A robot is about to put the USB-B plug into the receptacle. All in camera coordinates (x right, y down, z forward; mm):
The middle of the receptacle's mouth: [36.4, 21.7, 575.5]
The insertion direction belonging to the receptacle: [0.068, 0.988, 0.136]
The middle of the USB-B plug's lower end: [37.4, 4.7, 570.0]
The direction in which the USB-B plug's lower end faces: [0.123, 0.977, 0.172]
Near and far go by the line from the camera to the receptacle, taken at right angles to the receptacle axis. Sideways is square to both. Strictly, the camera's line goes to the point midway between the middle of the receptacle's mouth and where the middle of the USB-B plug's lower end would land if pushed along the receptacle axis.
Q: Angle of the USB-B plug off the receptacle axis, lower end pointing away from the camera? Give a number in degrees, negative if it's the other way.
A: +2

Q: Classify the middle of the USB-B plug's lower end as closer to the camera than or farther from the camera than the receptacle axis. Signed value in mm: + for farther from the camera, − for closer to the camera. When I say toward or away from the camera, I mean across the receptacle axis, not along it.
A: -3

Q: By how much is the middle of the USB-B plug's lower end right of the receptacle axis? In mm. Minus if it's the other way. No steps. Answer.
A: +2

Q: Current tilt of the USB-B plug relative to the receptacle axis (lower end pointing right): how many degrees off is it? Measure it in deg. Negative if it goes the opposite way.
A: +3
